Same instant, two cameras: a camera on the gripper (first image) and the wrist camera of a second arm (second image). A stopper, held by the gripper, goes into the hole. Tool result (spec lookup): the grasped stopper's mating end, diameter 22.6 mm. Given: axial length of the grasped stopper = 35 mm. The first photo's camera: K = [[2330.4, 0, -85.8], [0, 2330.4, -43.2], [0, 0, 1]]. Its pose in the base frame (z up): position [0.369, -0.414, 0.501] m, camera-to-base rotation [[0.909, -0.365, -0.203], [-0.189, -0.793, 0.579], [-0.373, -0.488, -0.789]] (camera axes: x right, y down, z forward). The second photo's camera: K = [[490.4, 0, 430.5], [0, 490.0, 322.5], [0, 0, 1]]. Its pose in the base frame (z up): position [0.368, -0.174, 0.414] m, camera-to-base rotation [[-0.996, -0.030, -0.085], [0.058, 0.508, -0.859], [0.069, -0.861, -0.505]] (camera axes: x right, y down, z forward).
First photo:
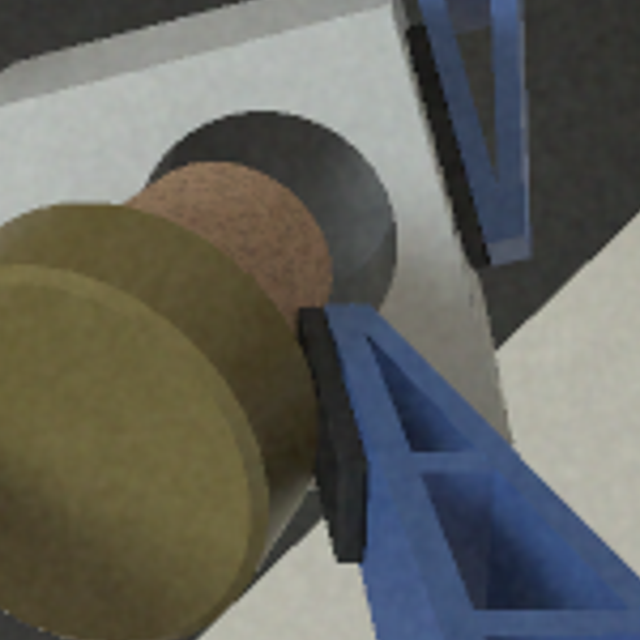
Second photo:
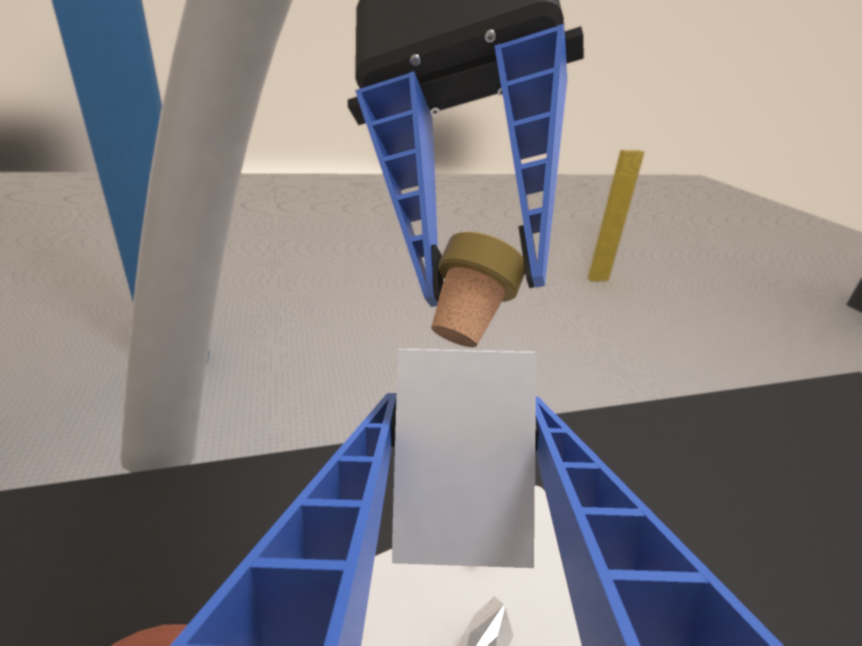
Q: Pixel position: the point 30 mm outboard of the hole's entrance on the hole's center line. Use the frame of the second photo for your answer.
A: (448, 269)
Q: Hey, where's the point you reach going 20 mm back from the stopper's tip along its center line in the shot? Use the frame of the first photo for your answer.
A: (140, 367)
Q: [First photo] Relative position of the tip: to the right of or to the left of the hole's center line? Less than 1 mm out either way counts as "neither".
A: left
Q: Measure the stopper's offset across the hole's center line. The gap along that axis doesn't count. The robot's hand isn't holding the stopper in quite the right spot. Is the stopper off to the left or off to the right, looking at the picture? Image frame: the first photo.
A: It's off to the left.
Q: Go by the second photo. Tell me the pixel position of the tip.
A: (453, 336)
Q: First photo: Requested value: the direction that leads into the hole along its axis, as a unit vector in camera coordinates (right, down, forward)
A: [0.20, -0.05, 0.98]
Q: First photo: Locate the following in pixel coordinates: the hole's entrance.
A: (264, 241)
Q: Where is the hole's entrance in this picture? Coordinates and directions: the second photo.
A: (446, 350)
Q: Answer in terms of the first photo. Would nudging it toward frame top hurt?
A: No
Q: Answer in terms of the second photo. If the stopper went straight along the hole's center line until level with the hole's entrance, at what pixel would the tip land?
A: (453, 350)
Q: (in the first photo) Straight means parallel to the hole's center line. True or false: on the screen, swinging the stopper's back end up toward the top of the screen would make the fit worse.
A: False
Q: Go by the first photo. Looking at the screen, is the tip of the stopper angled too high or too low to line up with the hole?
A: Too high
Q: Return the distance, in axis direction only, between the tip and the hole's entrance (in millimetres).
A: 5.2 mm
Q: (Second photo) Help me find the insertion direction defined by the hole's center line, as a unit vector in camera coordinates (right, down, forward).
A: [-0.02, 1.00, -0.07]
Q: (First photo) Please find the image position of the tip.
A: (231, 257)
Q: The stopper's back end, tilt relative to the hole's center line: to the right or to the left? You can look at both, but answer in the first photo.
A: left
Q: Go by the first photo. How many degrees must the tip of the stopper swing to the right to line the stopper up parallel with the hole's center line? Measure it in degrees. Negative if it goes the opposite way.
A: -17
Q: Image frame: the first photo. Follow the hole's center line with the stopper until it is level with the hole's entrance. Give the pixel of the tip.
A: (234, 247)
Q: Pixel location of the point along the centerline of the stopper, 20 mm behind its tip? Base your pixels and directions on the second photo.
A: (473, 288)
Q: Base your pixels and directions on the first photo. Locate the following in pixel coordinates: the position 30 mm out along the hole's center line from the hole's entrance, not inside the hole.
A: (243, 308)
